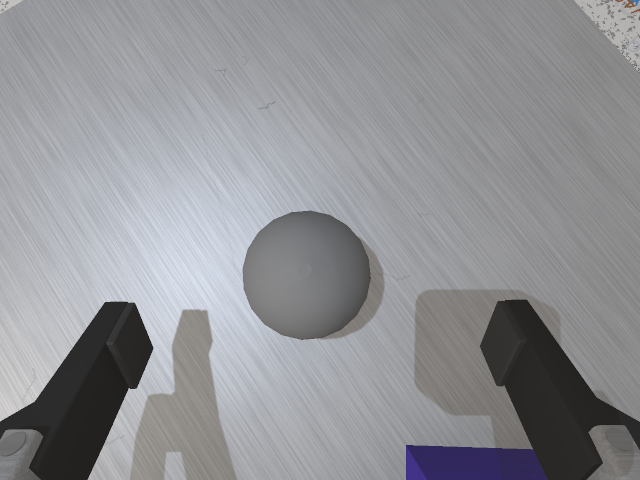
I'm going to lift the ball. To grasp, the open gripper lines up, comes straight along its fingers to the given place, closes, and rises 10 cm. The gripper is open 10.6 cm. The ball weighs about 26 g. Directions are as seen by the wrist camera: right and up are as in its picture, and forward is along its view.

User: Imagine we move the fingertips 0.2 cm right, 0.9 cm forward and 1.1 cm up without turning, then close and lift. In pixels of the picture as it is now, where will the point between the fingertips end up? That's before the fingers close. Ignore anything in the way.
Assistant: (322, 286)

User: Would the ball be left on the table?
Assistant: No

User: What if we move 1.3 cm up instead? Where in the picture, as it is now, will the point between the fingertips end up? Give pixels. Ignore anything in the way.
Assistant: (317, 284)
